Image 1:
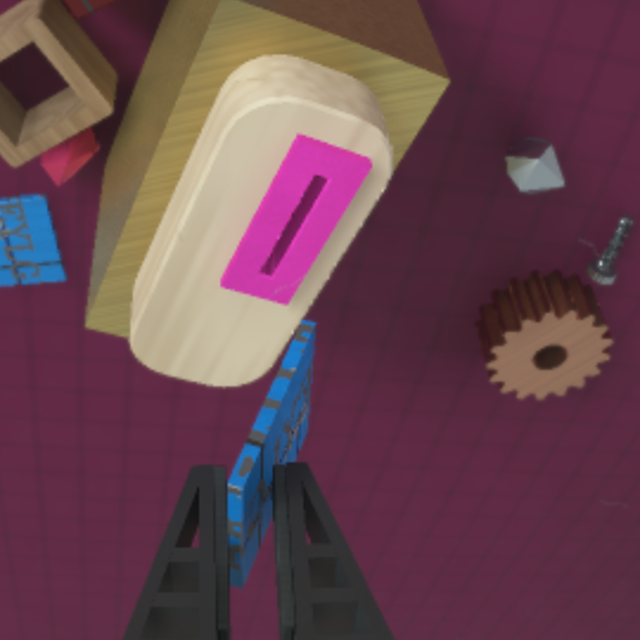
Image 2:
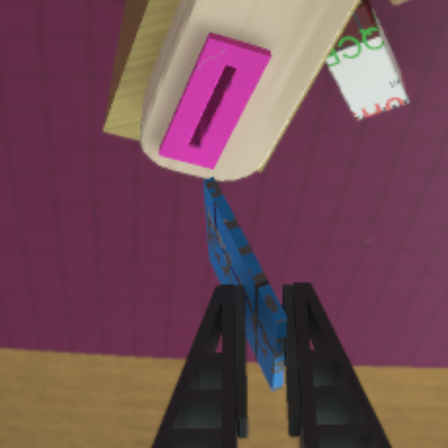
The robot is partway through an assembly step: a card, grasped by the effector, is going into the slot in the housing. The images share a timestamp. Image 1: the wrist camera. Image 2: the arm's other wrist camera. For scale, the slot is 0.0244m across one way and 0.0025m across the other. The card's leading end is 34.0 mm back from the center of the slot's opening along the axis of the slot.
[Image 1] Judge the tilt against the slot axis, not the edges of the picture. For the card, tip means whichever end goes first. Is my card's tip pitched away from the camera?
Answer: Yes.

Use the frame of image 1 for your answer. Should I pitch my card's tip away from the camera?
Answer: No.

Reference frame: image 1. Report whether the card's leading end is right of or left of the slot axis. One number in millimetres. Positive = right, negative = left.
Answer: -0.5

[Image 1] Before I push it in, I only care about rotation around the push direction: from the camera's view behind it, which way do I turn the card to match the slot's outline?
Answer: Clockwise

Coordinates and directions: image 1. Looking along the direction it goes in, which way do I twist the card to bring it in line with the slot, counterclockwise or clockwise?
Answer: Twist it 23° clockwise.
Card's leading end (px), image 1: (305, 377)
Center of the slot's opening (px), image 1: (292, 229)
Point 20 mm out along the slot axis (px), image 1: (301, 307)
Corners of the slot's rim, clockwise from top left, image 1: (315, 176), (328, 180), (272, 277), (260, 274)
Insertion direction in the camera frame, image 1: [-0.02, -0.78, 0.62]
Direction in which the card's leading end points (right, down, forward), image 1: [0.35, -0.71, 0.61]
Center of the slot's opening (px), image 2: (211, 108)
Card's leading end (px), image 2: (211, 220)
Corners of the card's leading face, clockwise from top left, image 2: (202, 179), (213, 175), (218, 255), (209, 259)
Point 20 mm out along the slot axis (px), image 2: (210, 172)
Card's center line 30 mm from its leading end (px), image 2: (274, 349)
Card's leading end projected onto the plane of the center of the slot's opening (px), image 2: (212, 103)
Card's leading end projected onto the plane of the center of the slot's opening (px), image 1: (290, 235)

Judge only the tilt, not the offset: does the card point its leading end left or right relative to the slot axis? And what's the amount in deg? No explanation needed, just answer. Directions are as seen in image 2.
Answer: Left, 21°

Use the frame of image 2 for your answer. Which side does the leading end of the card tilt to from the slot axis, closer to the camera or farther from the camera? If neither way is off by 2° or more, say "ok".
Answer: ok

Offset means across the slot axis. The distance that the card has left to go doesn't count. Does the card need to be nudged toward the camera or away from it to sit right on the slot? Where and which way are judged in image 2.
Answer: Away from it

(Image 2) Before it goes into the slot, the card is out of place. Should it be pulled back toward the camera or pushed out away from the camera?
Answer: Pushed out
